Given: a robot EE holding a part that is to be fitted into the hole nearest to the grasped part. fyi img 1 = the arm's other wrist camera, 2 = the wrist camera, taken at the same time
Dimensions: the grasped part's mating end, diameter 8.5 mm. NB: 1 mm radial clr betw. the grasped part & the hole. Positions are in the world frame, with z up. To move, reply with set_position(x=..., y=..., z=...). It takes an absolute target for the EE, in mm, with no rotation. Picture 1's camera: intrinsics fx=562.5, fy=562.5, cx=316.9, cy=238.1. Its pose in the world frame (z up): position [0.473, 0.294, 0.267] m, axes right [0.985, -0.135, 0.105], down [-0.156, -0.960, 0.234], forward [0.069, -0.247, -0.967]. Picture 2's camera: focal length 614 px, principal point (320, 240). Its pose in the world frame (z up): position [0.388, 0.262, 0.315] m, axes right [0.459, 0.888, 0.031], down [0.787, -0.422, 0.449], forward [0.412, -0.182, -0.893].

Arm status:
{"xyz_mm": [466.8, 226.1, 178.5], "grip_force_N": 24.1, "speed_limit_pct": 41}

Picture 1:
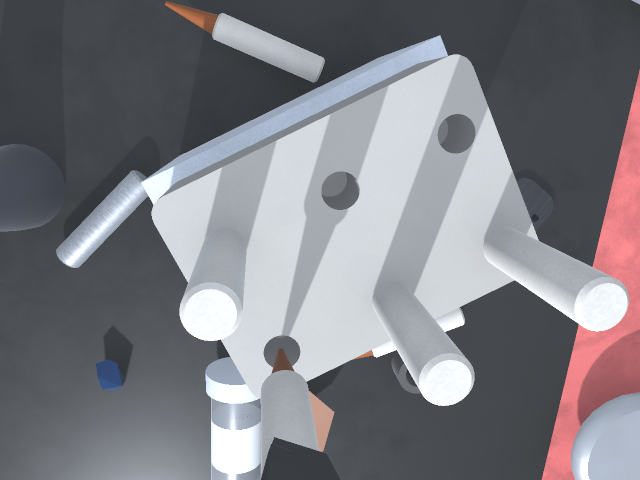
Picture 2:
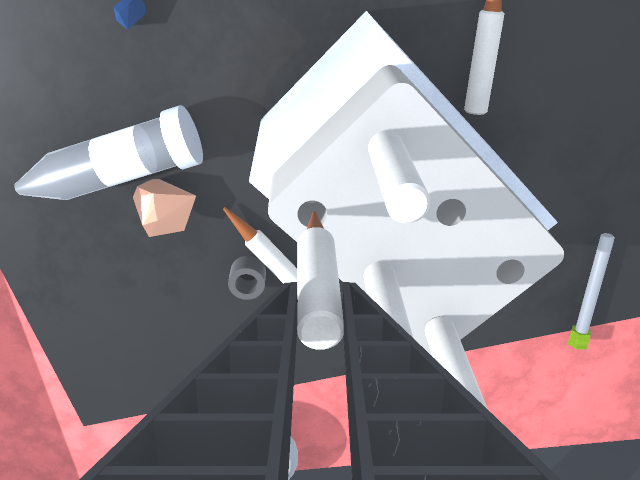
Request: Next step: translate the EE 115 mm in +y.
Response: set_position(x=466.8, y=341.1, z=178.5)
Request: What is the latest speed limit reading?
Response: 41%
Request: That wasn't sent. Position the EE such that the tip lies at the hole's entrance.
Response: set_position(x=467.0, y=225.1, z=177.5)
